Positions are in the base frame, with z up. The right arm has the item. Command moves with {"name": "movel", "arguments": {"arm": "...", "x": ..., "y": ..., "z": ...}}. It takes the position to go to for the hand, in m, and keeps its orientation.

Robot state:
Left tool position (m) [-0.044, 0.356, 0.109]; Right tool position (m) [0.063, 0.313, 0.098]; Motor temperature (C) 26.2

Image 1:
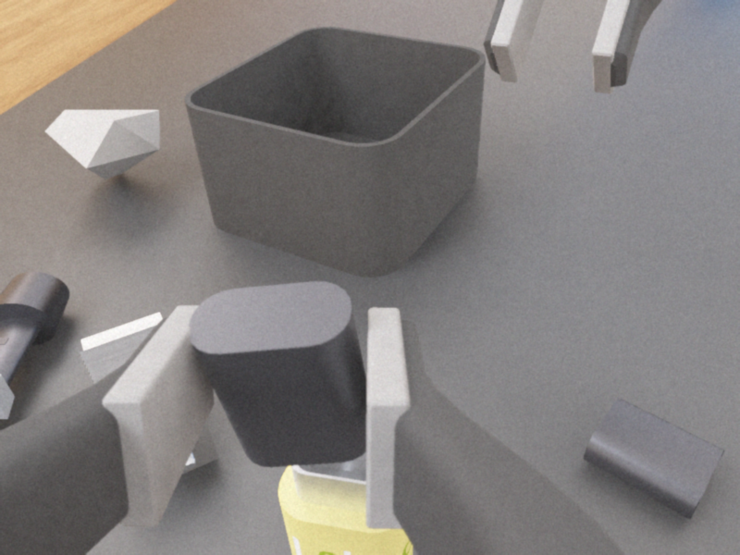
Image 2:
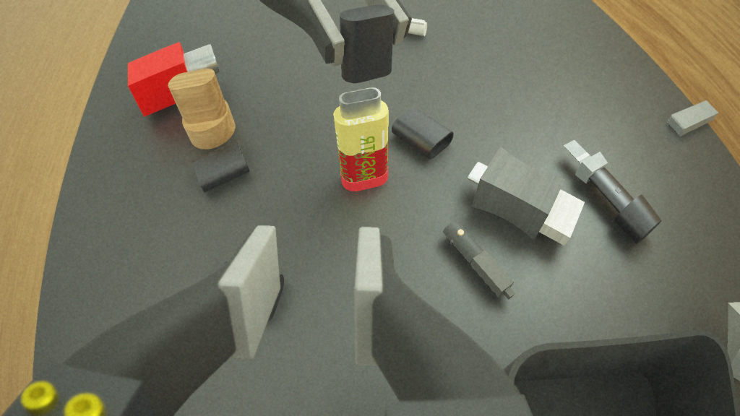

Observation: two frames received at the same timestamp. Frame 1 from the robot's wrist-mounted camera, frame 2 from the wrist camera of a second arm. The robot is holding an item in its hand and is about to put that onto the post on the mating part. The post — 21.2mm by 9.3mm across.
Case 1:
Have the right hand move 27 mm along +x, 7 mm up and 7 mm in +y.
{"name": "movel", "arguments": {"arm": "right", "x": 0.090, "y": 0.320, "z": 0.105}}
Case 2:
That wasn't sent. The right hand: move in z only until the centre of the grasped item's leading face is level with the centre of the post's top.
{"name": "movel", "arguments": {"arm": "right", "x": 0.063, "y": 0.313, "z": 0.087}}
